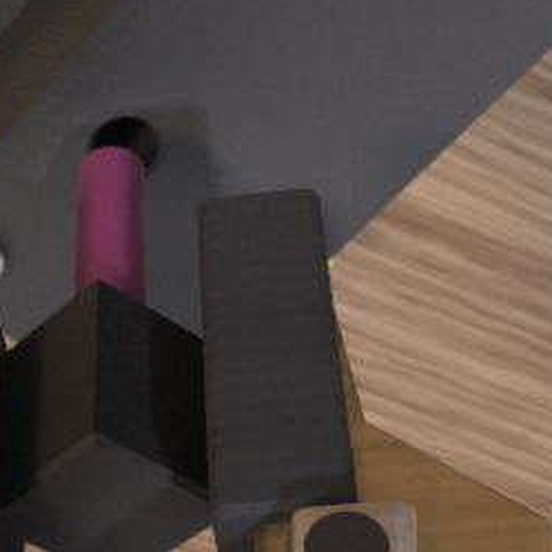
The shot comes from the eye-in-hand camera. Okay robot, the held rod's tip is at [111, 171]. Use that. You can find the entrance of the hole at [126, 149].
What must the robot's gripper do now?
Swing the held rod's rear end 6° right and 11° closer to the camera, pivoting on its tip. Shift the held rod 2 mm right and 2 mm farther from the camera. Then push it straight in.
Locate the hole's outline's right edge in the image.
[160, 144]
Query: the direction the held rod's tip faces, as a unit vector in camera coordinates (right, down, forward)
[0.02, -0.72, 0.69]
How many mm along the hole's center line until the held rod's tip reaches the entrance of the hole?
7 mm
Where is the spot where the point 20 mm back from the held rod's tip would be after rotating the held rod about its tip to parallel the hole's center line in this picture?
[133, 313]
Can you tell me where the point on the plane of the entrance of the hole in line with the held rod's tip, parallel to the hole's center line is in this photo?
[105, 128]
